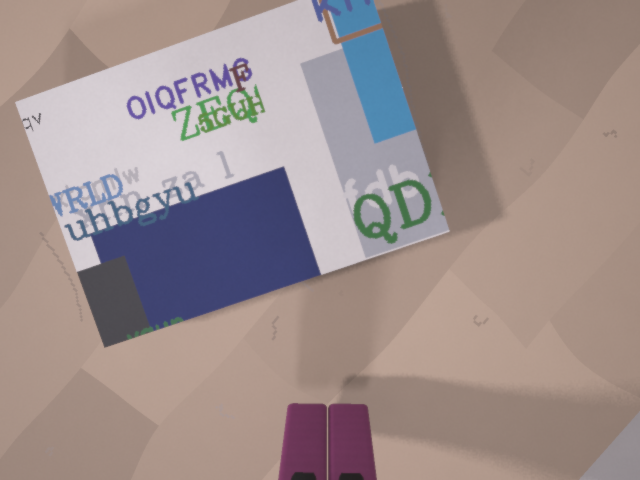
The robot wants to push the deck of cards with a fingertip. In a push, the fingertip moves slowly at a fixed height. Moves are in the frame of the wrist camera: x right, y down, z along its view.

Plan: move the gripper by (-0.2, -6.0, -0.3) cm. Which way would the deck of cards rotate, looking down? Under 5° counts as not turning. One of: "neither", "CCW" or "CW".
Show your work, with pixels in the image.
The push goes from (327, 425) to (317, 180).
In the image, it goes mostly up.
The center of mass is at (239, 171).
The push's line passes right of the center of mass.
Pushing up, right of the center of mass, turns it counterclockwise.
Answer: CCW

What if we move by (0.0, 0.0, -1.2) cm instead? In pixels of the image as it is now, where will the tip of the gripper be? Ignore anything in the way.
(328, 451)

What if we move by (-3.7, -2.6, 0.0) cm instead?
(177, 321)

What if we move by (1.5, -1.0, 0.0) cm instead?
(390, 384)
